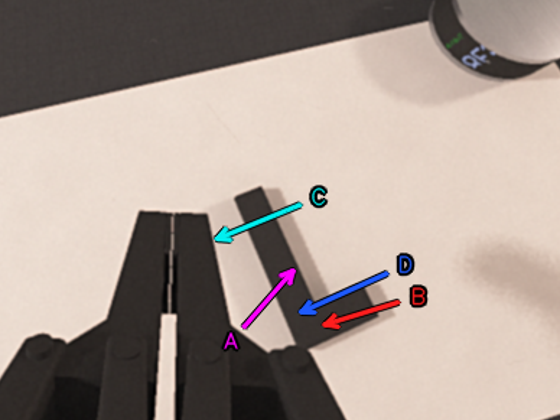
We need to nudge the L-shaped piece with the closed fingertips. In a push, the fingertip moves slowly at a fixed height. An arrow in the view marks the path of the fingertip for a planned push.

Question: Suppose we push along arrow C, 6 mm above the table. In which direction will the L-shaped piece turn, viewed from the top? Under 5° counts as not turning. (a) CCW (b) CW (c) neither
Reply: a
